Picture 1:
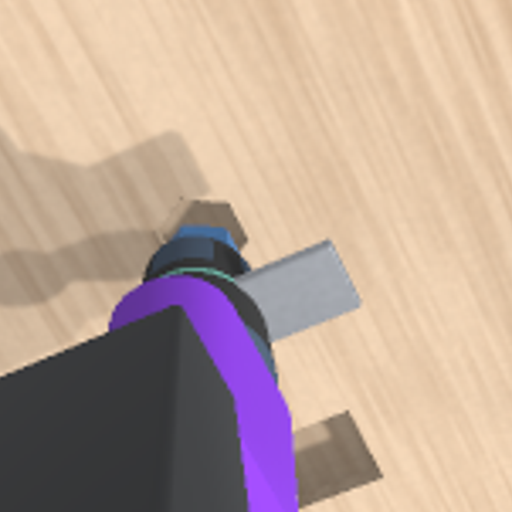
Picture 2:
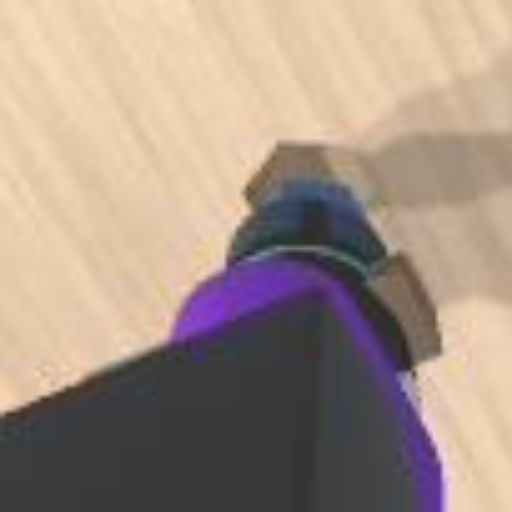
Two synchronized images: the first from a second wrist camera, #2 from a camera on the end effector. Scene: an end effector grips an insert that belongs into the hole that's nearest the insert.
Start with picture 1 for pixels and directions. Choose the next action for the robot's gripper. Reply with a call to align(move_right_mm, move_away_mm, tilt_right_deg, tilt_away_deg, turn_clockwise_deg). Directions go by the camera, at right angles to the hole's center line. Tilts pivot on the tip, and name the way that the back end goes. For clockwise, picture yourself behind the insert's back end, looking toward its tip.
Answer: align(0.0, 0.0, 0, 0, 0)

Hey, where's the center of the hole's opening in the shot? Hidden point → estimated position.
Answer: x=201, y=237

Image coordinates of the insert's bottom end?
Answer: x=200, y=253

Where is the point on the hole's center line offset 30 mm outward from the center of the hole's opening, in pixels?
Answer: x=203, y=466

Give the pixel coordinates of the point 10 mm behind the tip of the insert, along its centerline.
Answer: x=201, y=322

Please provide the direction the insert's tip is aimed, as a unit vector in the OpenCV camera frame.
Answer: [0.01, -0.63, 0.78]

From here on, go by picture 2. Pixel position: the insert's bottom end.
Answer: x=311, y=222

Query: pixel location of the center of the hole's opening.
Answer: x=311, y=197

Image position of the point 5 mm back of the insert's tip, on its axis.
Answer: x=311, y=272

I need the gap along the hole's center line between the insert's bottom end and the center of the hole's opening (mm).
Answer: 2.6 mm

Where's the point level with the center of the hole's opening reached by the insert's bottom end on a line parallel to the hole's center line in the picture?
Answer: x=312, y=198

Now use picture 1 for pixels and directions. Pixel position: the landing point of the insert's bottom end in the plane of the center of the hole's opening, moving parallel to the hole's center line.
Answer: x=200, y=237

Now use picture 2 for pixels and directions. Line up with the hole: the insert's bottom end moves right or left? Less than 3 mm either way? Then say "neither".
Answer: neither
